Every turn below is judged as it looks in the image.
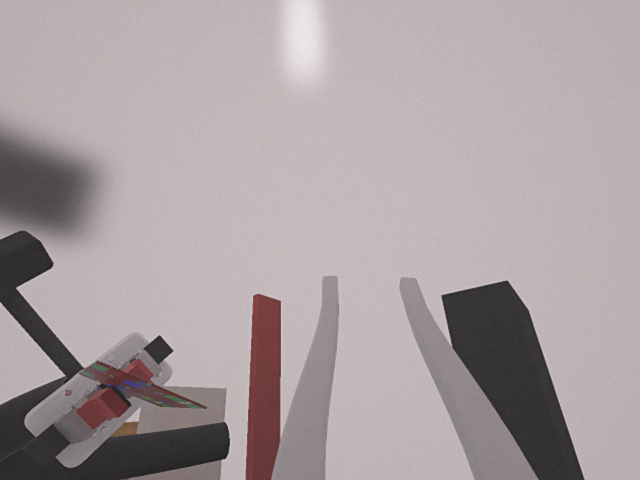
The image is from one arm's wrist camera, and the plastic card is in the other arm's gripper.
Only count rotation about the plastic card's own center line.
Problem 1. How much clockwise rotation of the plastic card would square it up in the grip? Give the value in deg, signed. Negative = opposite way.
+21
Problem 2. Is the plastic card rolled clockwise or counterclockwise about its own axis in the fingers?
Counterclockwise
